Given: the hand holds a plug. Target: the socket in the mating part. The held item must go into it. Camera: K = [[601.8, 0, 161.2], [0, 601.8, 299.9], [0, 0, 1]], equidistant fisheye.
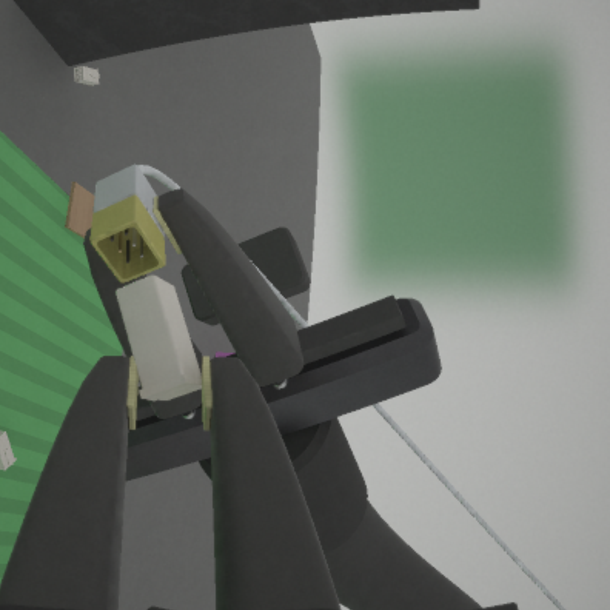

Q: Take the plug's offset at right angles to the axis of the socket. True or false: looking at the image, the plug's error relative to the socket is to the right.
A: True
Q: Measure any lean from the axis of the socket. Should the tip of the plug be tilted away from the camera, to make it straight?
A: Yes
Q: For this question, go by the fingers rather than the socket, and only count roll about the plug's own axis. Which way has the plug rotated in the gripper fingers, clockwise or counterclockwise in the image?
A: Counterclockwise
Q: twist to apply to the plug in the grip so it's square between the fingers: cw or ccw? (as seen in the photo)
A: cw
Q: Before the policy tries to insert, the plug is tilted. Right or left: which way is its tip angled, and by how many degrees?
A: Left, 15 degrees
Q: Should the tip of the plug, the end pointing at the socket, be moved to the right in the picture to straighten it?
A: Yes
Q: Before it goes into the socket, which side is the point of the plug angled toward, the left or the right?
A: It's angled toward the left.
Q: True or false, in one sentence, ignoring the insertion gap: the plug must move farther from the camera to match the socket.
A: False, it must not move farther from the camera.
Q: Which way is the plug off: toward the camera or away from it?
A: Away from the camera, 2 mm.
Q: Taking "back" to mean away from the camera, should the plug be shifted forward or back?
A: forward
